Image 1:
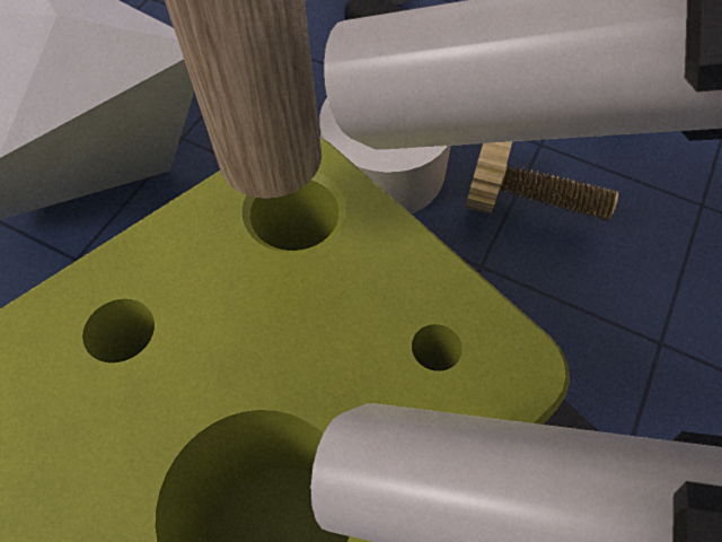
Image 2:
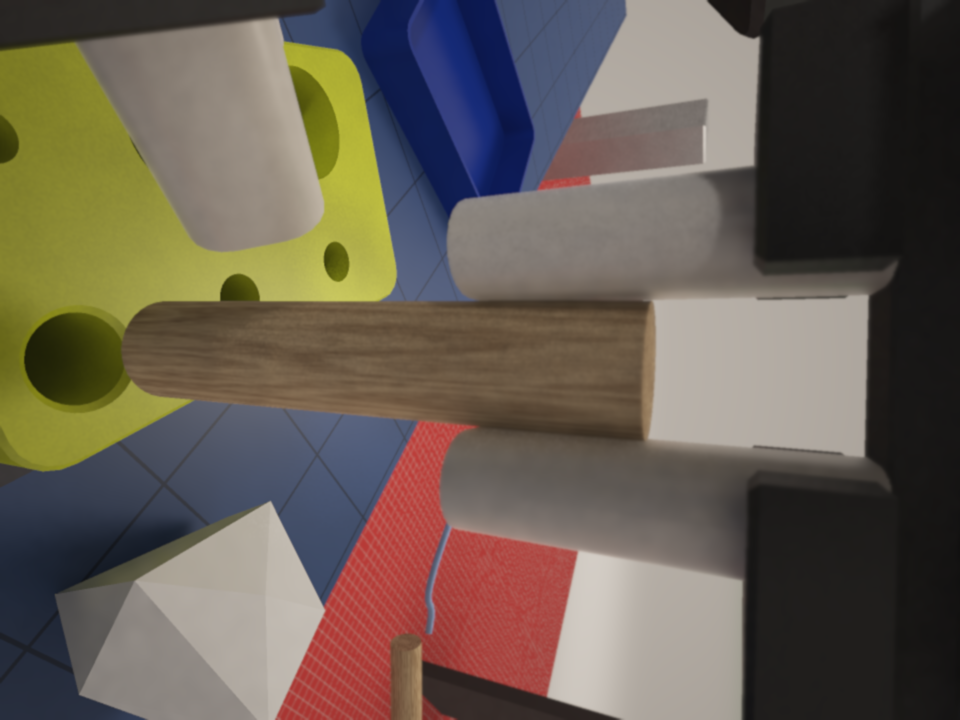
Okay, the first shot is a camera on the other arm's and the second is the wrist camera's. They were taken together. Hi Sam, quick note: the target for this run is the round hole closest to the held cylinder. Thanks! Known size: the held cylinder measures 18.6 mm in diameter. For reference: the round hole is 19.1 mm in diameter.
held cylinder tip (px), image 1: (270, 156)
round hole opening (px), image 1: (294, 209)
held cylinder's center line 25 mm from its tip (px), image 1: (246, 45)
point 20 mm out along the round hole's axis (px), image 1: (285, 145)
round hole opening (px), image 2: (82, 359)
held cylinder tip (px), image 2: (168, 349)
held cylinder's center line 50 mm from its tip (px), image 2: (390, 359)
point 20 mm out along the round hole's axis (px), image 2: (147, 362)
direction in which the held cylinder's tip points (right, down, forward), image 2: [-0.93, -0.04, 0.38]
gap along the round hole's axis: 2.1 cm
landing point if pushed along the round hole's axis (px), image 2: (101, 346)
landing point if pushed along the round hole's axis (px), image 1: (281, 222)
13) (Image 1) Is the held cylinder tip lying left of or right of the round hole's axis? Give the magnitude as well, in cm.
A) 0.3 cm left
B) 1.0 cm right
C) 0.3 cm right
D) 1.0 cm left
A
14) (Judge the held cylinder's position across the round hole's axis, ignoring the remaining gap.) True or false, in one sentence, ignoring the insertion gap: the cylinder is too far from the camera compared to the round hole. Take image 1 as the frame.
False, it is not too far from the camera.
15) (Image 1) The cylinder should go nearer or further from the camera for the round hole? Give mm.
Further, 3 mm.
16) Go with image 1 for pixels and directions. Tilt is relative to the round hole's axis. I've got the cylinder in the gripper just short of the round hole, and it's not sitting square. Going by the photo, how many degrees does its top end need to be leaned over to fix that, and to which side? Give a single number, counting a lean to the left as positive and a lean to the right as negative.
-1.9°
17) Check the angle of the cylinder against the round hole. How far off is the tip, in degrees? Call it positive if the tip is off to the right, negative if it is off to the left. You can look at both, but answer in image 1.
+1.9°
